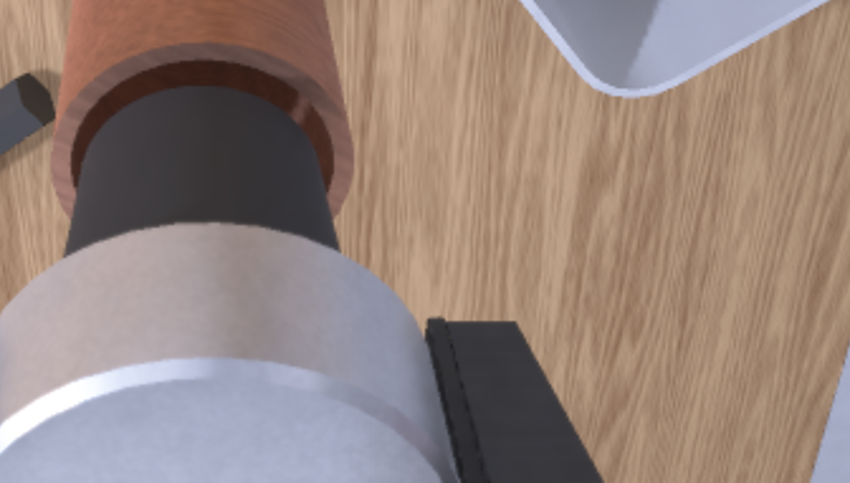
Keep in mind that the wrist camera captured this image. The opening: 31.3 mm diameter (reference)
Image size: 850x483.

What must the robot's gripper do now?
It's lined up and straight, so guide it straight in.
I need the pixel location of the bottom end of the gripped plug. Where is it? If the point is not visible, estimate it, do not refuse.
(200, 182)
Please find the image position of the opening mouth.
(202, 167)
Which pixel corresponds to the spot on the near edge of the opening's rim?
(199, 59)
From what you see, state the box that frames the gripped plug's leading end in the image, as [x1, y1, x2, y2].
[82, 86, 319, 270]
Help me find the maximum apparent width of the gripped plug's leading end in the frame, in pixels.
238
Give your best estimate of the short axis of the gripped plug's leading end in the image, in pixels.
184
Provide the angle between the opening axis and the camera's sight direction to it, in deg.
41
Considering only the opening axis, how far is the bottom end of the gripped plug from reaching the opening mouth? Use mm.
2.8 mm
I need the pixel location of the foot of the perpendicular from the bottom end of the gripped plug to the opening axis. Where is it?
(202, 183)
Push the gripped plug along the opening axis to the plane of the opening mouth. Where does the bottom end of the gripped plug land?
(200, 166)
